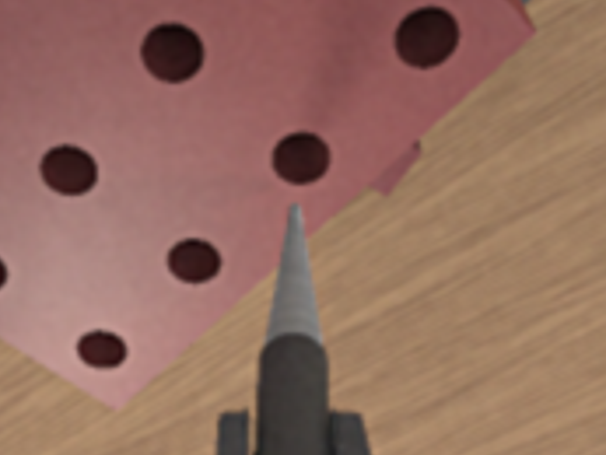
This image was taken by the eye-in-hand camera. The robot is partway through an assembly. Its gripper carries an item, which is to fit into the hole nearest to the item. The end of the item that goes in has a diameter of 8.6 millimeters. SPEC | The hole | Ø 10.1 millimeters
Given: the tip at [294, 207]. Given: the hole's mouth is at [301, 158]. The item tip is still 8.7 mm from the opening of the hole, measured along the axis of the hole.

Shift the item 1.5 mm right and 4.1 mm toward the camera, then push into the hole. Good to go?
Yes. It's already straight, so go ahead.
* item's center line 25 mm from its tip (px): [293, 296]
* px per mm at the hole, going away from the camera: 5.3
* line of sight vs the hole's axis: 29°
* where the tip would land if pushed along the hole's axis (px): [293, 180]
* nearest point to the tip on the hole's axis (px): [302, 185]
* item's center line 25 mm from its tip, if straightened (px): [299, 298]
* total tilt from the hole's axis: 2°
